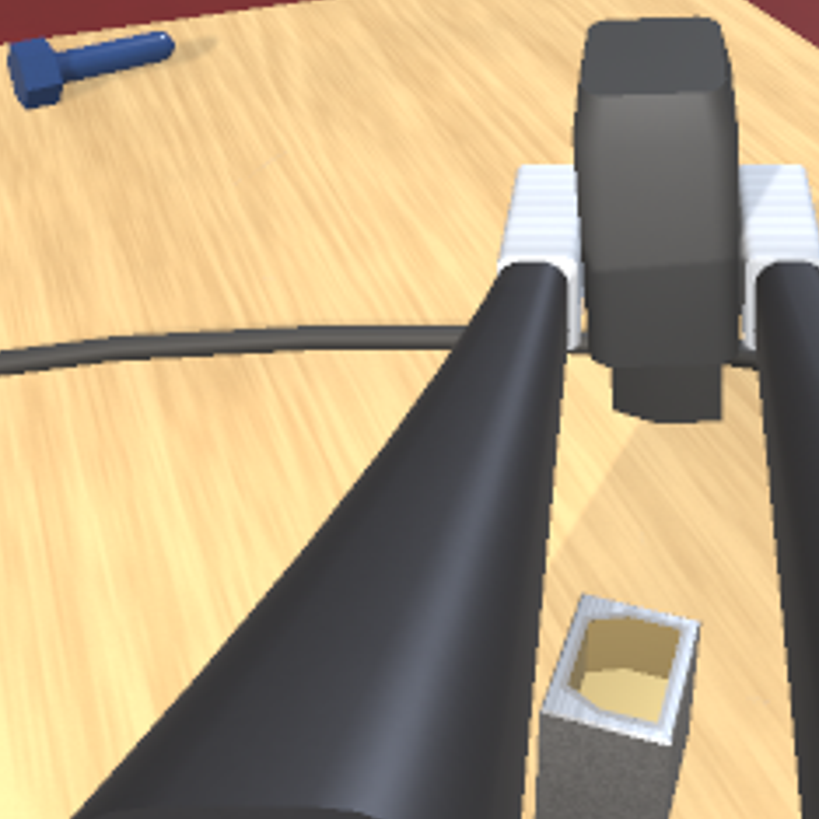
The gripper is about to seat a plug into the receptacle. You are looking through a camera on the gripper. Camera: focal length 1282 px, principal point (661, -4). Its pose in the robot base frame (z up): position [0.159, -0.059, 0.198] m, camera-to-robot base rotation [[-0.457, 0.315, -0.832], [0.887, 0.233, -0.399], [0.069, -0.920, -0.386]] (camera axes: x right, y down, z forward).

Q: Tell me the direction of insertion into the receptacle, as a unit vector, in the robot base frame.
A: [0.00, 0.00, -1.00]
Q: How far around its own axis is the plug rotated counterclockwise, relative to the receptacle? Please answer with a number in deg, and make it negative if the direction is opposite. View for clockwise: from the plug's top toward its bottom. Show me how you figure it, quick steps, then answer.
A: Across its bottom, its midline runs from (614, 381) to (720, 378)
Matched to the receptacle, that would run from (616, 373) to (719, 386)
So it's rolled about 13° counterclockwise
So: 13
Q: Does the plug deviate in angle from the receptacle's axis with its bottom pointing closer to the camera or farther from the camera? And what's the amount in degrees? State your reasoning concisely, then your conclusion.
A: If it were straight, the plug would be seen about 51° from end-on
It's seen about 48° from end-on
Its top leans 51 - 48 = 3° closer to the camera, so its bottom points farther from the camera
So: farther, 3°
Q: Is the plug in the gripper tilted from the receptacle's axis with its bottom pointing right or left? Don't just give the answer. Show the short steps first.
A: Bottom at (667, 379)
30 mm back along its center line: (659, 193)
If it were straight, that would be at (684, 187)
The difference has a component of 24.3 px left
At about 7.98 px/mm, that's 24.3 / 7.98 = 3.0 mm
Its top leans asin(3.0 / 30) = 6° that way, so its bottom points right
So: right
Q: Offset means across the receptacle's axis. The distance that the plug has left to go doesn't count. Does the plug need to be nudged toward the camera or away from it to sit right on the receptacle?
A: Away from it
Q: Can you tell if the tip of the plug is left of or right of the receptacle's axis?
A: right
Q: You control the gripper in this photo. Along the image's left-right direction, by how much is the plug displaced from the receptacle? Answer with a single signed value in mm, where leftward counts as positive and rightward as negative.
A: -2.9 mm
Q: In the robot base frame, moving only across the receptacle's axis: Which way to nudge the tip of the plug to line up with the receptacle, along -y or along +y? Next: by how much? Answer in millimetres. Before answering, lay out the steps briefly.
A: Move right ≈ -2.9 mm, along [-0.41, 0.91, 0.00]
Move farther from the camera ≈ 3.8 mm, along [-0.91, -0.41, 0.00]
y: -2.9 × 0.91 + 3.8 × -0.41 = -4.2 mm
So: -y, 4.2 mm
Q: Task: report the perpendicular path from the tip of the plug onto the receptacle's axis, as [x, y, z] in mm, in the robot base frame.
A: [-2.3, -4.2, 0.0]
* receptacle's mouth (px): (623, 663)
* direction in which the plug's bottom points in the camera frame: [0.04, 0.90, 0.43]
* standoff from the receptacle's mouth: 58.1 mm
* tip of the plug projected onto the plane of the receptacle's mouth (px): (640, 686)
